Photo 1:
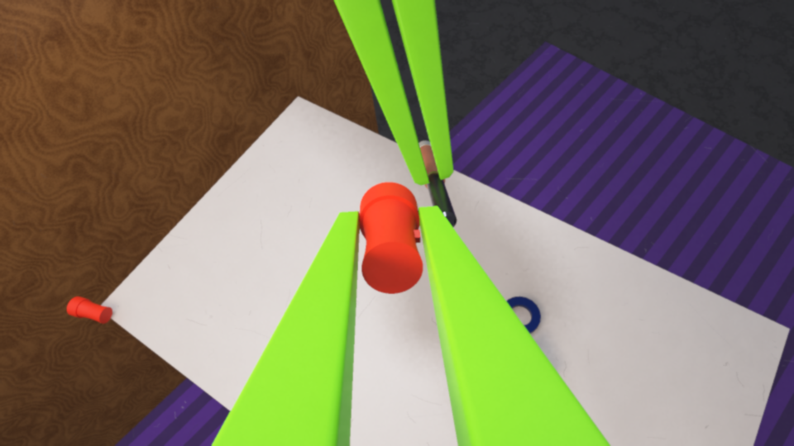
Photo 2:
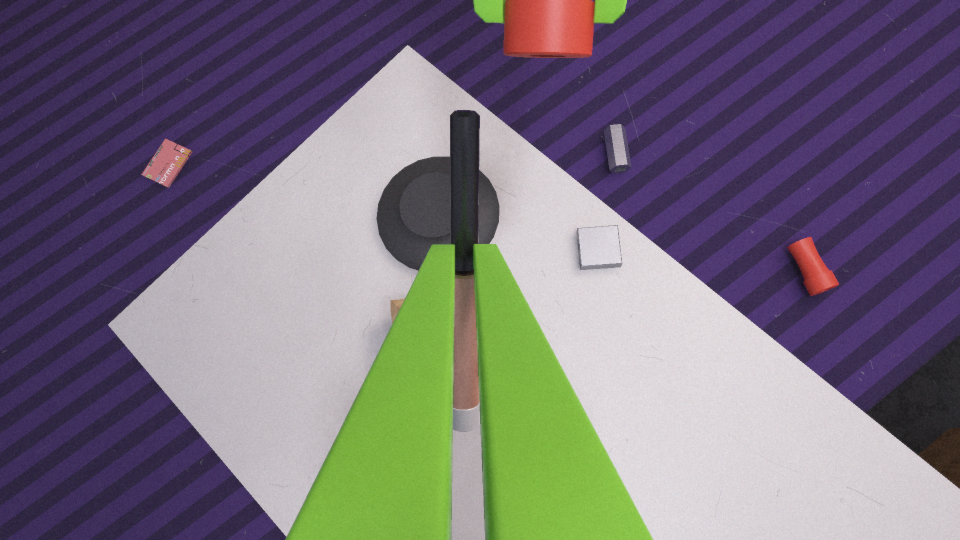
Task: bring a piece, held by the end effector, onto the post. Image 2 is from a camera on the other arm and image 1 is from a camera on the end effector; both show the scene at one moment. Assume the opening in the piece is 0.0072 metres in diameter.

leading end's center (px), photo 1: (388, 208)
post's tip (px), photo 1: (447, 222)
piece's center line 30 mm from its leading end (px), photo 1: (391, 261)
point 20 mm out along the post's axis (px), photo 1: (456, 251)
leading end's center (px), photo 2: (547, 56)
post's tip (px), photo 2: (464, 110)
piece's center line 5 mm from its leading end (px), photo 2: (548, 28)
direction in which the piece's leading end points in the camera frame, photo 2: [-0.02, 0.96, 0.29]
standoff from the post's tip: 11.8 mm
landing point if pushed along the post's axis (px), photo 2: (544, 118)
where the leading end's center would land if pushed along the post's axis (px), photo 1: (387, 193)
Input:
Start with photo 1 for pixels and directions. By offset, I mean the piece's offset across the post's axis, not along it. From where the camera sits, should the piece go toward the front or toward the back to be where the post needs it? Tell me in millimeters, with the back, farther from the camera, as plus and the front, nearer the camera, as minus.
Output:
+14.1 mm
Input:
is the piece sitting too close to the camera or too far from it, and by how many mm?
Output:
too close to the camera, 14.1 mm
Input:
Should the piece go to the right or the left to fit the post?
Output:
It should go to the right.
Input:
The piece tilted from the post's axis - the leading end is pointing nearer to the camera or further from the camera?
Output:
nearer
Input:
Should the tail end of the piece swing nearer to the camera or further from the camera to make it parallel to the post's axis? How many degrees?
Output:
nearer, 3 degrees
